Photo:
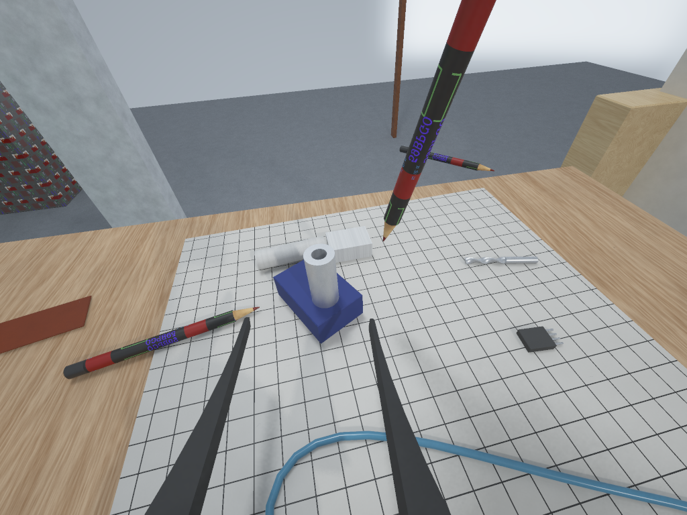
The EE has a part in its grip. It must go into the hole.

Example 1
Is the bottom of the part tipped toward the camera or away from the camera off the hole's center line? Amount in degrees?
Away, 12.0°
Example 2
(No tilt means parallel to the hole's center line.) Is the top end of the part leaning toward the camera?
Yes
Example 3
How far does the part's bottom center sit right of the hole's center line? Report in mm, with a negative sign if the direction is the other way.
39.4
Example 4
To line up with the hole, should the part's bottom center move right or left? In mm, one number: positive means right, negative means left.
-39.4
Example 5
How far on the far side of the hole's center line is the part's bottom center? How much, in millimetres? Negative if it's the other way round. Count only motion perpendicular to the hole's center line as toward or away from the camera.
2.4
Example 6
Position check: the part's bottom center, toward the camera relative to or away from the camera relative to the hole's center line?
Away
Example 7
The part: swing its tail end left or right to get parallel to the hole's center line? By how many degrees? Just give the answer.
Left, 10.0°
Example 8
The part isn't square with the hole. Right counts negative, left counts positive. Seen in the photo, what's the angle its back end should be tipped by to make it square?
10.0°
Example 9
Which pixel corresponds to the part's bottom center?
[383, 240]
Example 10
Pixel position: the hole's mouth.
[318, 254]
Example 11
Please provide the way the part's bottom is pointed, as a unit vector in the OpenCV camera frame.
[-0.13, 0.56, 0.82]
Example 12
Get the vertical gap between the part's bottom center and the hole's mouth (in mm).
6.3 mm
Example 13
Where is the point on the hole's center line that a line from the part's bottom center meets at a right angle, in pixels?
[317, 246]
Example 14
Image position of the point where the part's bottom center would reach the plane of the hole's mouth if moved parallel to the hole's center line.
[383, 248]
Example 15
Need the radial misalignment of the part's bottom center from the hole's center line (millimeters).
39.5 mm
